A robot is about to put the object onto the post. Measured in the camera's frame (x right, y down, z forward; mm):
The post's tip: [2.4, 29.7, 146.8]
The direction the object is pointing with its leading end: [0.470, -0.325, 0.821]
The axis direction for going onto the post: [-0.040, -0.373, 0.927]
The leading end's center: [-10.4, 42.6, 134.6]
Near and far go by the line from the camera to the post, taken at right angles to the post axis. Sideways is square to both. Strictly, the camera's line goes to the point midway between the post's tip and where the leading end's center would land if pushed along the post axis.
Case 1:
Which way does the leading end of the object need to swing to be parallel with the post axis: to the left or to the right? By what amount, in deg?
30° left

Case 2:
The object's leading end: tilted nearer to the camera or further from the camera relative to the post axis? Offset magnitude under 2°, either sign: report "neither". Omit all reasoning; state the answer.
neither

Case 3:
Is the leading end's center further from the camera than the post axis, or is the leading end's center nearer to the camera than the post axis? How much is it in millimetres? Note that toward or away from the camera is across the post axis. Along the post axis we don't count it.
7.2 mm further

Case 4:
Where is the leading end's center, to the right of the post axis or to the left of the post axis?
Left
